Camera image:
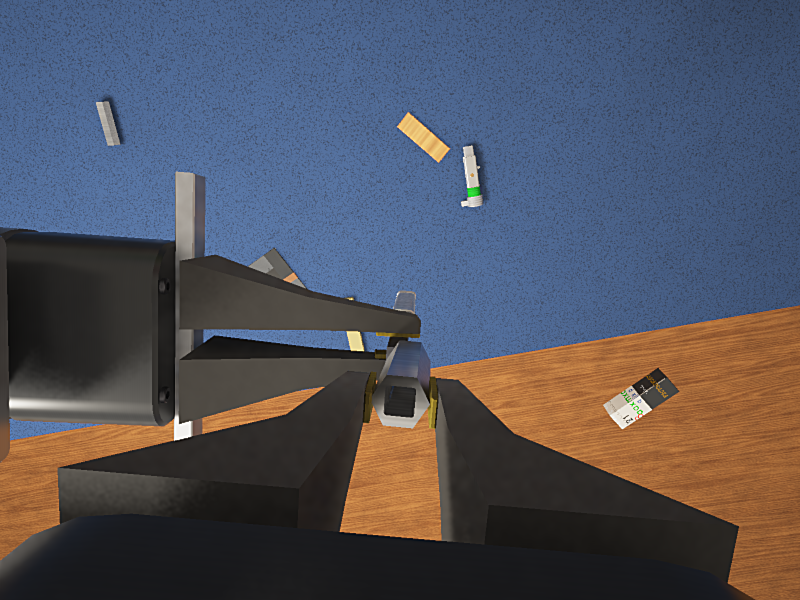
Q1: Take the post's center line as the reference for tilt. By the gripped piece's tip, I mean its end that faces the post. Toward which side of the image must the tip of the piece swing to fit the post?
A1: Left
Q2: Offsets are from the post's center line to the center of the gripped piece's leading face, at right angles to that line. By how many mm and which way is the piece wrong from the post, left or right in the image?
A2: 4 mm right
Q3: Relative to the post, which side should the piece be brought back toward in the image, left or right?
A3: Left
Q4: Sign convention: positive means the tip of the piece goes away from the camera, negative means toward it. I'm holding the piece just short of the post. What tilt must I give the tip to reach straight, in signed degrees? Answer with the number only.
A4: -2
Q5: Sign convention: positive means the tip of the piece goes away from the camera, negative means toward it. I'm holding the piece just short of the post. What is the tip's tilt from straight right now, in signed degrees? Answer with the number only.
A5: 2
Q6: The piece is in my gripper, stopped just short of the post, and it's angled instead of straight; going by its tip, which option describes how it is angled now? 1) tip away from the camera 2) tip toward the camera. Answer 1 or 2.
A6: 1
